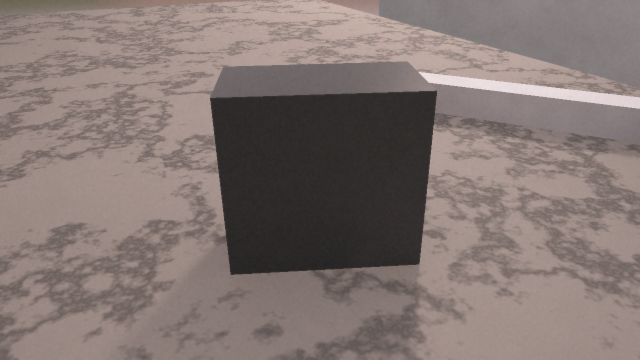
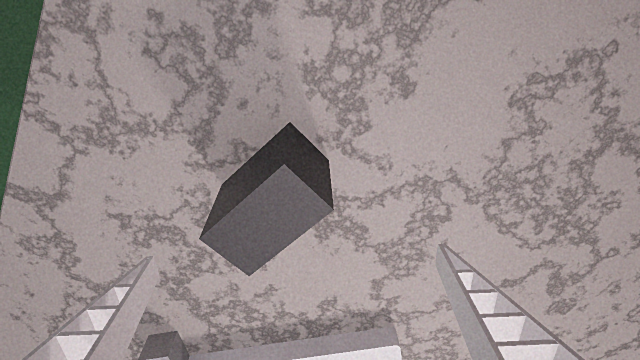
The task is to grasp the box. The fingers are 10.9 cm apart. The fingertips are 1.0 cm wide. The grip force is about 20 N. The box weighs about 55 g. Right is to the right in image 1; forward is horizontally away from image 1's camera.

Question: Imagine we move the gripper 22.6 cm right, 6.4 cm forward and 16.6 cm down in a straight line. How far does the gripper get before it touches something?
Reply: About 26.0 cm
